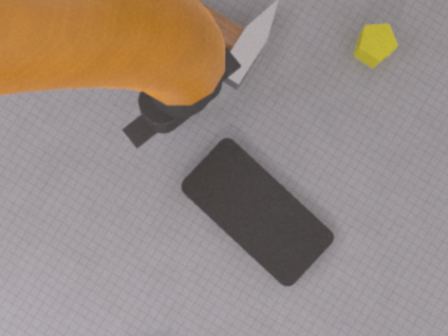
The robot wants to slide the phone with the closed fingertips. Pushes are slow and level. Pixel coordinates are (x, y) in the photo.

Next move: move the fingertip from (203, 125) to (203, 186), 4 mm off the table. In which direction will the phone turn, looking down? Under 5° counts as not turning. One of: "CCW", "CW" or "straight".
CCW
